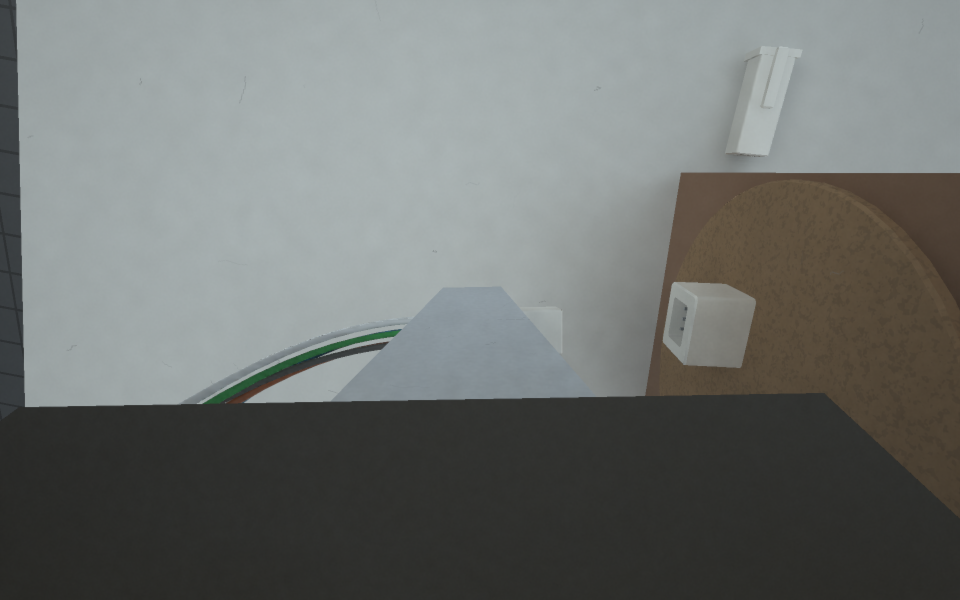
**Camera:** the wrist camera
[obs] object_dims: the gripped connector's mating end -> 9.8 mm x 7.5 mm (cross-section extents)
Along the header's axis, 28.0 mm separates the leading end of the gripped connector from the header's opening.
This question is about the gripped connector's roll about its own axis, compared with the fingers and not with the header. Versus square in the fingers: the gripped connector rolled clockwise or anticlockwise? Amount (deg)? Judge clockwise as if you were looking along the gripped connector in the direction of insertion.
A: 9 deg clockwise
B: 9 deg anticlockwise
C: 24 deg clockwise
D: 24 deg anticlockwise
D
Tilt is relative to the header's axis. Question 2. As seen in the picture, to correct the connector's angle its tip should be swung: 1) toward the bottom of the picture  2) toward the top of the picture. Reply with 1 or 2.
1
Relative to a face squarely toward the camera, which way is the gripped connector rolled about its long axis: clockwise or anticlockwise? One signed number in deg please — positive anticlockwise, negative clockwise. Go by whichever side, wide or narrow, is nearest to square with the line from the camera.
-9
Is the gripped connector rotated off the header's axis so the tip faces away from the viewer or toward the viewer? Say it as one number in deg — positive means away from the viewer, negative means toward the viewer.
3
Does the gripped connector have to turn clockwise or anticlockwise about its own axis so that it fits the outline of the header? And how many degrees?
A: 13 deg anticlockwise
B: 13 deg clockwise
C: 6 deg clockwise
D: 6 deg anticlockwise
B
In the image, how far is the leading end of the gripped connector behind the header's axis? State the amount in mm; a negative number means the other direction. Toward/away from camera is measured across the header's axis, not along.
-6.5
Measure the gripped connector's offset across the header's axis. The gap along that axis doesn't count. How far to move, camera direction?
6.5 mm away from the camera.
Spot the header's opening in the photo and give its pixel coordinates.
(677, 321)
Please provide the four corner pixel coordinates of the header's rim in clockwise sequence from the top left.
(674, 296), (687, 306), (680, 348), (667, 335)
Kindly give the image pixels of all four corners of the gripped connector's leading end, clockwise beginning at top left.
(556, 306), (562, 309), (563, 355), (556, 348)
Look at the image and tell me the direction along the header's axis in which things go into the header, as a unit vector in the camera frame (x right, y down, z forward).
[1.00, 0.04, -0.05]
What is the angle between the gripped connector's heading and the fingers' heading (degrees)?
90 deg
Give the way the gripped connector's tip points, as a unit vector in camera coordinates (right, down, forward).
[1.00, -0.02, 0.00]
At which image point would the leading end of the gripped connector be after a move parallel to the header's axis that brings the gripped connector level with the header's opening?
(689, 336)
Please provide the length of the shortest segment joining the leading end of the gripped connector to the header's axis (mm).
7.2 mm
